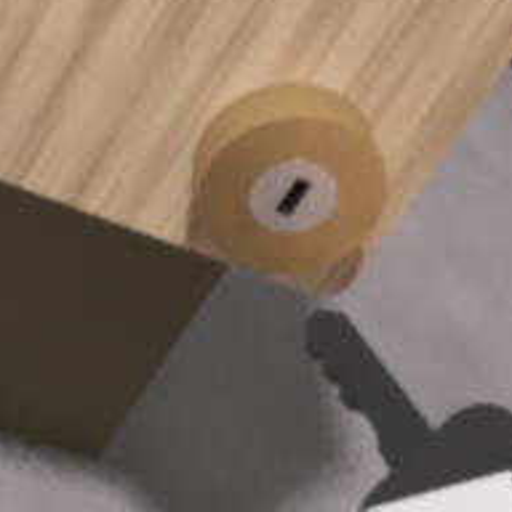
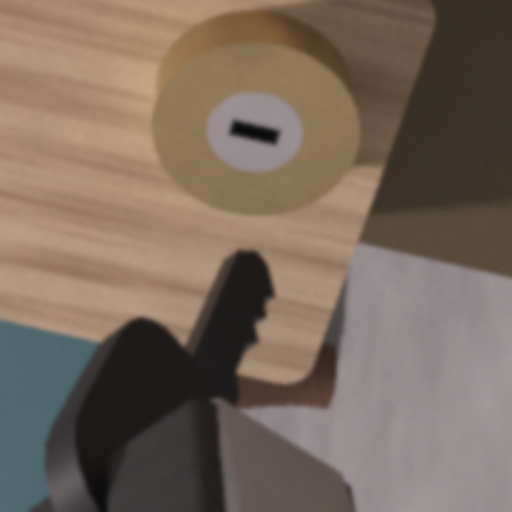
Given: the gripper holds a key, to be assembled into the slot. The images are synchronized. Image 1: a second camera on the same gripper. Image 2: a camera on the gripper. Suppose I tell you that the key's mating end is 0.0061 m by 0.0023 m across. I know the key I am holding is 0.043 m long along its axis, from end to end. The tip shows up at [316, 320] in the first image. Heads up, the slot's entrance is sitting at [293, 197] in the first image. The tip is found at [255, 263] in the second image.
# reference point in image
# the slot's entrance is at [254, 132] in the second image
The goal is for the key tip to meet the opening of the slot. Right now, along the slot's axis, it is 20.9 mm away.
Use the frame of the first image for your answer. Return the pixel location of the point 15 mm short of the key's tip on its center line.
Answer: [380, 409]
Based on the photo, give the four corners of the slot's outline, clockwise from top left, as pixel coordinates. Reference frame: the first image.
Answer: [297, 176], [312, 183], [289, 217], [273, 211]
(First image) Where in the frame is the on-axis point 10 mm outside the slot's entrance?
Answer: [305, 253]
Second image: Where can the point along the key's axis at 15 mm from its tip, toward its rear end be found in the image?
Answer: [222, 346]
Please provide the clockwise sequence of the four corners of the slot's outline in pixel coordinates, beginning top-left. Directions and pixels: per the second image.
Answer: [232, 118], [281, 129], [276, 145], [228, 134]
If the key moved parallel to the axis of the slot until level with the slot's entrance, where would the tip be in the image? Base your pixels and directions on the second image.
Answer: [252, 136]
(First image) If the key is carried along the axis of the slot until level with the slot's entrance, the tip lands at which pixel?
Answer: [289, 194]
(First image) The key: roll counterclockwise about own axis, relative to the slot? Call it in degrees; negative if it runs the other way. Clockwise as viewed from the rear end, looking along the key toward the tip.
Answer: -33
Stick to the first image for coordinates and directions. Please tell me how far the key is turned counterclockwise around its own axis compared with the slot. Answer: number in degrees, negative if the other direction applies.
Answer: -33
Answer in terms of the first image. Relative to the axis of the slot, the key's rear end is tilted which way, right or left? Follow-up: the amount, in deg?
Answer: 18° right
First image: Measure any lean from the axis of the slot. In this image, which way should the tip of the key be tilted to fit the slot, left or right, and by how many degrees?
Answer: Right, 18 degrees
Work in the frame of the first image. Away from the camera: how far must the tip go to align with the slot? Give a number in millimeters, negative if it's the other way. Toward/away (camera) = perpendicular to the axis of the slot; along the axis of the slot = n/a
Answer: +0.5
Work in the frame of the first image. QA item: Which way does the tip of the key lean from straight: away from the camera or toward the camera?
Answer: The tip leans 6° away from the camera.
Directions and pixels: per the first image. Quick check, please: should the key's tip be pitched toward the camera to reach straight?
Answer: Yes
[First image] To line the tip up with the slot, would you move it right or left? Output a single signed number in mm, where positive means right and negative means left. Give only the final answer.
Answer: +0.4
